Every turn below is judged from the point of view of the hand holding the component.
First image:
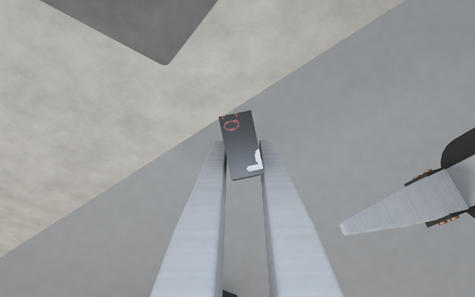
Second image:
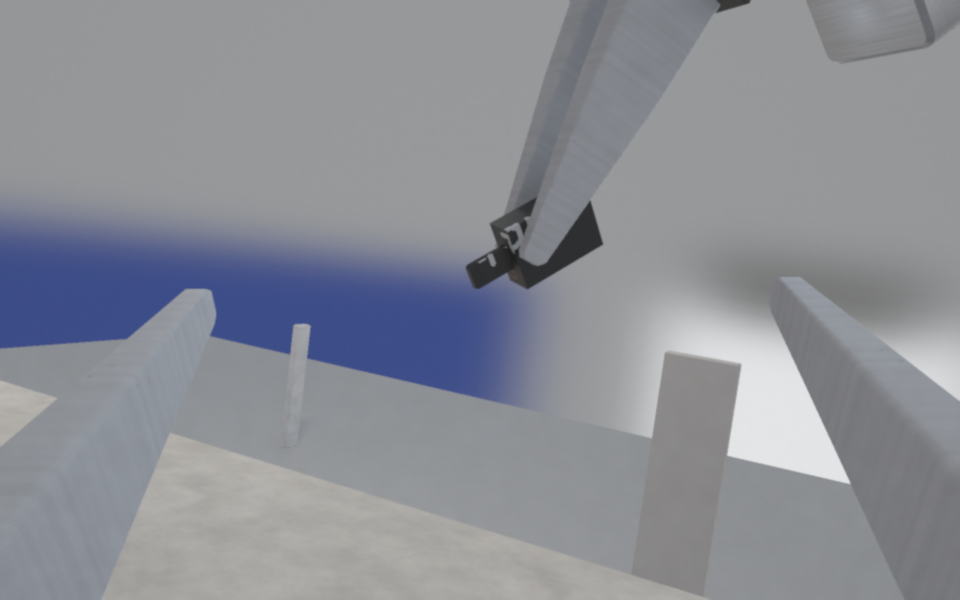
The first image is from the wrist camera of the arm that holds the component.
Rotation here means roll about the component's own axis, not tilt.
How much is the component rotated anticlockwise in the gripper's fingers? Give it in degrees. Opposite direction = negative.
10
